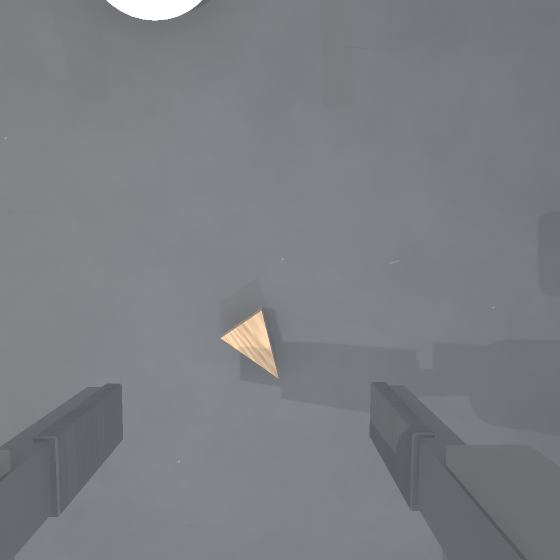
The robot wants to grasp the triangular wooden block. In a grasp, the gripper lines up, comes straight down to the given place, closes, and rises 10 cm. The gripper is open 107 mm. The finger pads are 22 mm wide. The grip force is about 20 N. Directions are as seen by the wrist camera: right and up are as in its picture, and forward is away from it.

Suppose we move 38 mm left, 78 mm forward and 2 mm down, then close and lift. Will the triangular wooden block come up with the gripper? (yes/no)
yes
